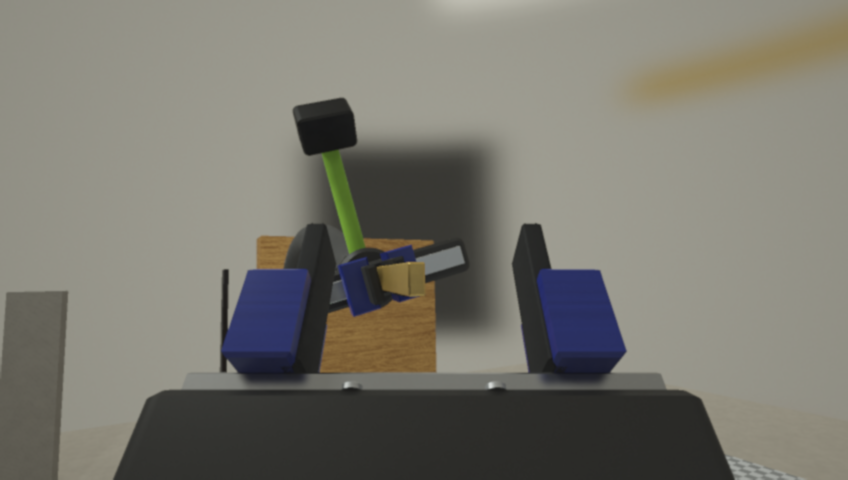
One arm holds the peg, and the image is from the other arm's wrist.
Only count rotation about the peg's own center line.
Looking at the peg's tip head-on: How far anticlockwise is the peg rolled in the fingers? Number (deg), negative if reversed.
-15

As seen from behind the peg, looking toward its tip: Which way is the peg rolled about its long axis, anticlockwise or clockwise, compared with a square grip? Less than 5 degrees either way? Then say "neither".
anticlockwise

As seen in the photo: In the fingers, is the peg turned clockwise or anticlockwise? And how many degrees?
clockwise, 15 degrees
